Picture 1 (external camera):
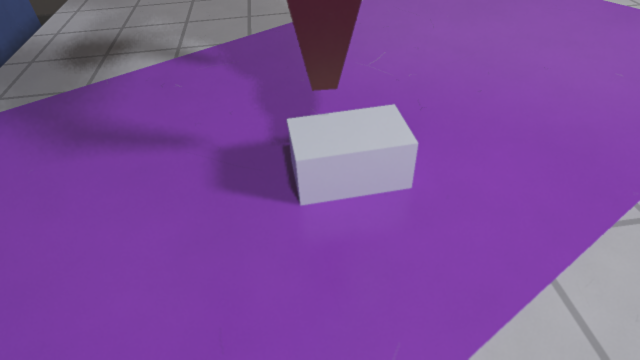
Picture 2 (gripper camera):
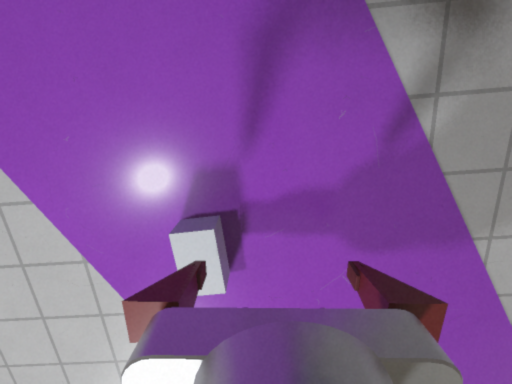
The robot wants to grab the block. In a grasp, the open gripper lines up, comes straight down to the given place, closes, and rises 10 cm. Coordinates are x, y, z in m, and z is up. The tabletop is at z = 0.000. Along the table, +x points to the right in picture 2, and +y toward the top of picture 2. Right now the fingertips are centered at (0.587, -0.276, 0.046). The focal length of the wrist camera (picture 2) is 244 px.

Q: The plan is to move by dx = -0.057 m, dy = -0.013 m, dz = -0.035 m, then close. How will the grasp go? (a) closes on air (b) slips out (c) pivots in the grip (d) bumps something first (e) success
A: e

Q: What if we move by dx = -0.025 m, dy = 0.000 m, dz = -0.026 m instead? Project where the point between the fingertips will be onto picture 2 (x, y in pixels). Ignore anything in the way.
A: (241, 247)

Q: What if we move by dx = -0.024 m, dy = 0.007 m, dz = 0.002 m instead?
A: (239, 260)

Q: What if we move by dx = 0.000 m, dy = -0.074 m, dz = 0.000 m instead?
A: (273, 355)
